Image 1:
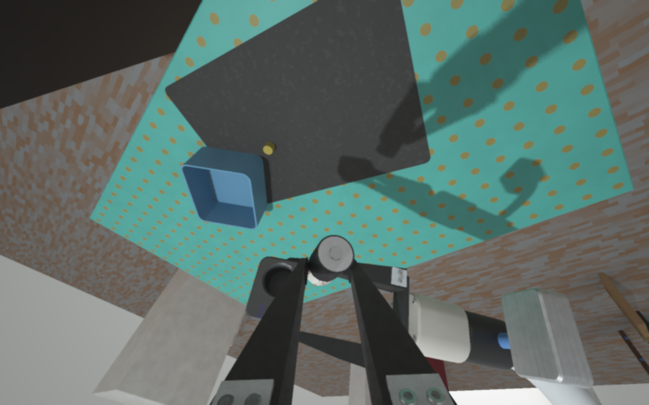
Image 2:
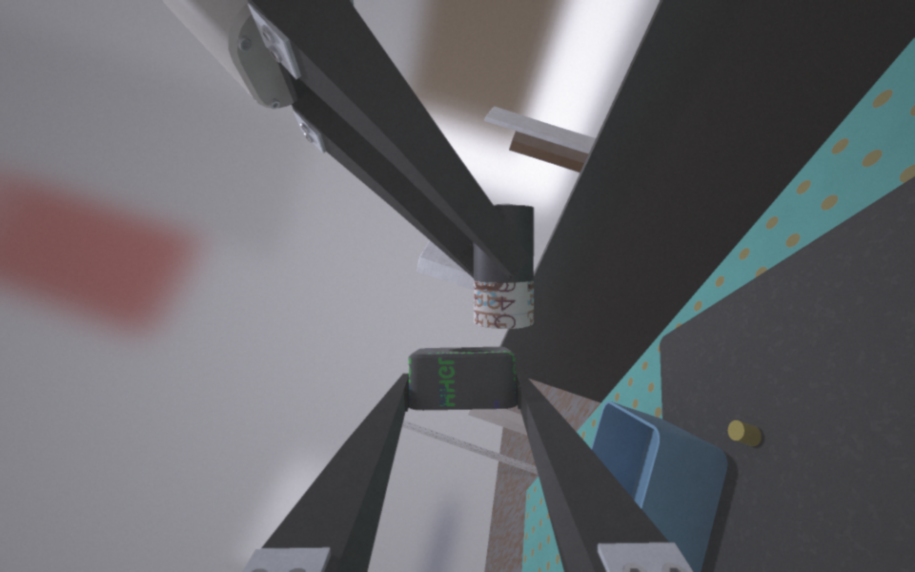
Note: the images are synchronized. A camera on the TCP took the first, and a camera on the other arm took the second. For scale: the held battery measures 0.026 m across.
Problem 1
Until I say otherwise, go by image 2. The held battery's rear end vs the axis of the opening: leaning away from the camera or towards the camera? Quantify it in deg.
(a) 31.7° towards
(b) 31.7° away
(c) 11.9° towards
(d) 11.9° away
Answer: c

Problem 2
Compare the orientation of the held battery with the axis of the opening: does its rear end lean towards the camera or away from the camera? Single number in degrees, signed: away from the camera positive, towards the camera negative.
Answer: -11.9

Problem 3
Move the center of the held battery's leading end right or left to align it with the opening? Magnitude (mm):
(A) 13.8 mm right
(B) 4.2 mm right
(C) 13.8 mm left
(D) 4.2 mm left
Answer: C

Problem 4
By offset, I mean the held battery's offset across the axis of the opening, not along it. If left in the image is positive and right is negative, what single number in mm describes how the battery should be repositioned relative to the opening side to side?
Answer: +13.8 mm

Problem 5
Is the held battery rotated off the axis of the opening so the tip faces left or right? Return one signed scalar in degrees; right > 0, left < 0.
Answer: -1.3

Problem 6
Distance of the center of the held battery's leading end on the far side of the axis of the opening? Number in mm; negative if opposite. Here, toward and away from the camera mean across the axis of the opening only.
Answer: -33.0
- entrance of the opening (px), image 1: [279, 279]
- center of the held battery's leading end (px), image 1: [320, 269]
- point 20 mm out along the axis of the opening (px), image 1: [275, 274]
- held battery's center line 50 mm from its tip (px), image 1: [335, 253]
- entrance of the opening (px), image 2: [475, 349]
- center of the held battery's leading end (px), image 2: [503, 322]
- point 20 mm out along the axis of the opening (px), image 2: [474, 312]
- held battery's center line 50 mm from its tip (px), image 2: [503, 208]
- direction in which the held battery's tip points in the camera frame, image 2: [0.02, 0.99, 0.11]
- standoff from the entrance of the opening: 14.4 mm
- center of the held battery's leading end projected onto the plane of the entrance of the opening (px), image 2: [504, 355]
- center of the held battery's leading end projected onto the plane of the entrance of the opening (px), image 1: [320, 273]

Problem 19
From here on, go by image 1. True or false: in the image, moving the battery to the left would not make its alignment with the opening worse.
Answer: True

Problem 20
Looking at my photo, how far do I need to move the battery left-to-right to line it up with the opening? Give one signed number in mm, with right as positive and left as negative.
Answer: -35.4 mm

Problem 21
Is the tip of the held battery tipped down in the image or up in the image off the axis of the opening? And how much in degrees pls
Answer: up, 1.6°

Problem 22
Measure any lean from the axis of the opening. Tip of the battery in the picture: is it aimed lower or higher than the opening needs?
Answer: higher
